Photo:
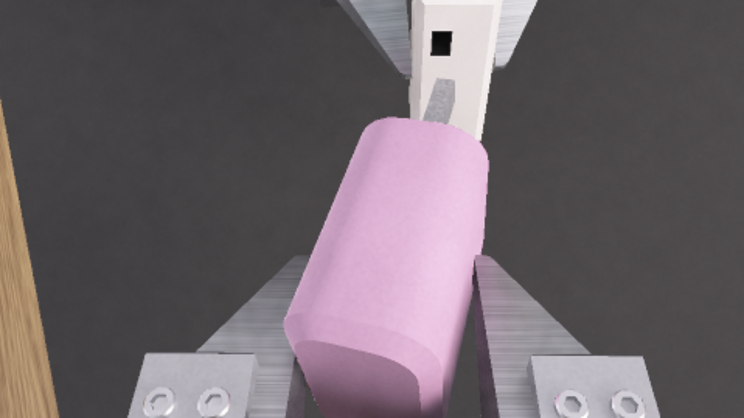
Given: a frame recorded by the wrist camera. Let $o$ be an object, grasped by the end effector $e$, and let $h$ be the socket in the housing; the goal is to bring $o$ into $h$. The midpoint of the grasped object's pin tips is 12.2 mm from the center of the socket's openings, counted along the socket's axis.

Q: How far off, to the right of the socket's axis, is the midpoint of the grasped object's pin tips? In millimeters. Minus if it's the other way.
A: 1.1

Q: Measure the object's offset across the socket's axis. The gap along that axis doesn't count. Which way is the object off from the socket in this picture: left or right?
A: right

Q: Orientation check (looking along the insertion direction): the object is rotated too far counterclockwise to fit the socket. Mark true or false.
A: True

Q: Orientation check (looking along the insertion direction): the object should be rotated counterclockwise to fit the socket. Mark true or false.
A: False

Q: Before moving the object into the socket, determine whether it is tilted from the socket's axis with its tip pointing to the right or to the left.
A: Right

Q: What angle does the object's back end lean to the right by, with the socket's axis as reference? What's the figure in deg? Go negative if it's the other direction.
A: -15

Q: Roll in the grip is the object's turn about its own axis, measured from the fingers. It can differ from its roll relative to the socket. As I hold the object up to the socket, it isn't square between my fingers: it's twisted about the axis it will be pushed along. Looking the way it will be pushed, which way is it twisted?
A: Counterclockwise

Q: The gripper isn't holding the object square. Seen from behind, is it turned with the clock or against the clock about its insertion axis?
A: It's turned against the clock.

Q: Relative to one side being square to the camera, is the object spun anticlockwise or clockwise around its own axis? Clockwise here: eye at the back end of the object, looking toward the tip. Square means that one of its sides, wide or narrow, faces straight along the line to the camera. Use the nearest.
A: Anticlockwise

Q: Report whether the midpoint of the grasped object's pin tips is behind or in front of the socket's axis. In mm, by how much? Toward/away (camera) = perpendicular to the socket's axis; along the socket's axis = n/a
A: Behind, 2.9 mm
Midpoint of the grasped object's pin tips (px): x=446, y=124
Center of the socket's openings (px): x=438, y=80
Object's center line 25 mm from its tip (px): x=421, y=207
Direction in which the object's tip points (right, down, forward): [0.28, -0.73, 0.62]
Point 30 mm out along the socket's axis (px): x=445, y=174
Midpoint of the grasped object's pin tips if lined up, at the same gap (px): x=441, y=115
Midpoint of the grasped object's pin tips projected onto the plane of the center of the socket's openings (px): x=443, y=89
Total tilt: 15 deg
